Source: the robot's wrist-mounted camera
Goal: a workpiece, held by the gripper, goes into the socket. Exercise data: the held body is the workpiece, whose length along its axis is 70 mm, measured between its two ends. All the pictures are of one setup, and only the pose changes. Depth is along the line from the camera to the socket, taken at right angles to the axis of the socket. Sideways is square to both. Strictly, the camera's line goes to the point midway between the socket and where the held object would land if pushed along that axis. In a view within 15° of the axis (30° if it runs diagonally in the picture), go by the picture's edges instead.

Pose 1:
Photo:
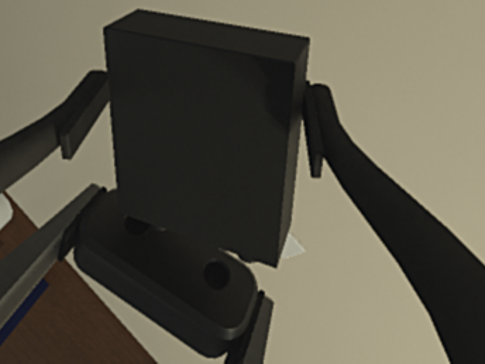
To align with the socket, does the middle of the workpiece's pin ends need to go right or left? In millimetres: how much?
Left, 6.1 mm
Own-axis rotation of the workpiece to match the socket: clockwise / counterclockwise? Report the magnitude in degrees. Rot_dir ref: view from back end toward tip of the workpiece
0°
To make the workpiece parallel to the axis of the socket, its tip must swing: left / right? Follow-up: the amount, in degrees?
Left, 21°
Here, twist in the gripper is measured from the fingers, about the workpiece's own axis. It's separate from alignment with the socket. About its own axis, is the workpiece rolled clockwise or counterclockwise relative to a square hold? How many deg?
Clockwise, 17°

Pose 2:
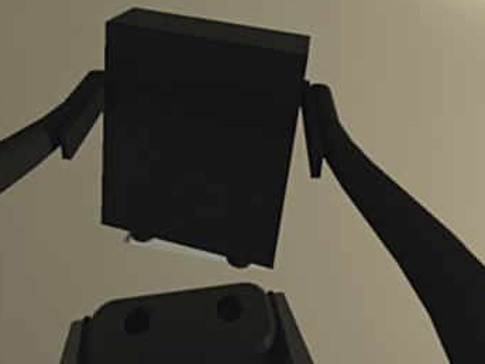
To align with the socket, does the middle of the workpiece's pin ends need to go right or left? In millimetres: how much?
Left, 2.5 mm
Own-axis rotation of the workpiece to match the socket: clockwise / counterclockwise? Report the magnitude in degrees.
Counterclockwise, 22°
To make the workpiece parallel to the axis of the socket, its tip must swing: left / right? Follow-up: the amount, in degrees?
Right, 5°
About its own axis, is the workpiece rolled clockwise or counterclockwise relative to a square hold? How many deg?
Clockwise, 8°

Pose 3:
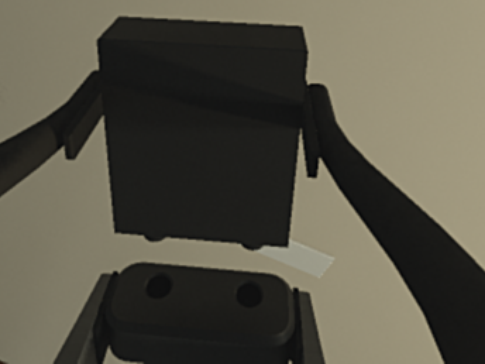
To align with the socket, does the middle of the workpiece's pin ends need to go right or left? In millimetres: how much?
0.0 mm
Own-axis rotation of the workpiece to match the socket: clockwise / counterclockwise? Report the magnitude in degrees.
0°
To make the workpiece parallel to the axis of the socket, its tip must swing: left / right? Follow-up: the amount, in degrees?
0°
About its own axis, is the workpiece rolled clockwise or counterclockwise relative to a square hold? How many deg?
0°

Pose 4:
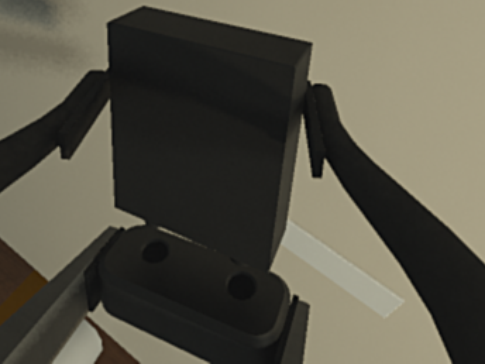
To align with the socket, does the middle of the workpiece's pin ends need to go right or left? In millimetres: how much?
Left, 0.3 mm
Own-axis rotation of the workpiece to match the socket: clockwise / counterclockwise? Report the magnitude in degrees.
Counterclockwise, 1°
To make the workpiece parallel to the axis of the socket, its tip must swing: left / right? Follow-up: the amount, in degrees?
Right, 2°
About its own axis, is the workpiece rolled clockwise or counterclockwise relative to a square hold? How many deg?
Clockwise, 19°

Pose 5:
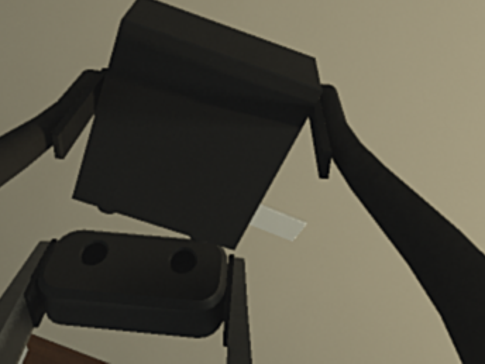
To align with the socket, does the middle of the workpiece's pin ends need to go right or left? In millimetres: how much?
Left, 6.1 mm
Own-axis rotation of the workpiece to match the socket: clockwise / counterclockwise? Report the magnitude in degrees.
0°
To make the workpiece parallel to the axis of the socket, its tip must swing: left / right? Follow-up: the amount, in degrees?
Right, 18°
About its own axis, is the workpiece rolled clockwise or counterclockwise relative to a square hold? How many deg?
0°

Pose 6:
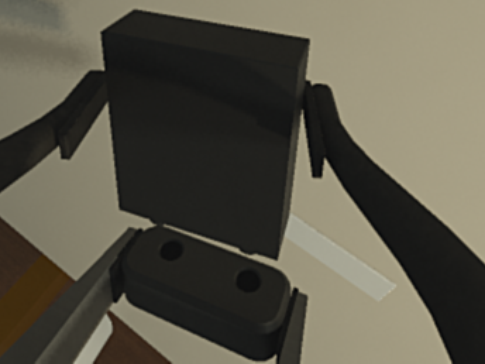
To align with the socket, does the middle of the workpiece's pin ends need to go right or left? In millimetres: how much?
Right, 1.6 mm
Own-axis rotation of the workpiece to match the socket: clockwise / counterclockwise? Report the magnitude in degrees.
Clockwise, 3°
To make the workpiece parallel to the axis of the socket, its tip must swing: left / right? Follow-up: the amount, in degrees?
0°
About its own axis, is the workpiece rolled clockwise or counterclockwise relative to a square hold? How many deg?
Clockwise, 14°
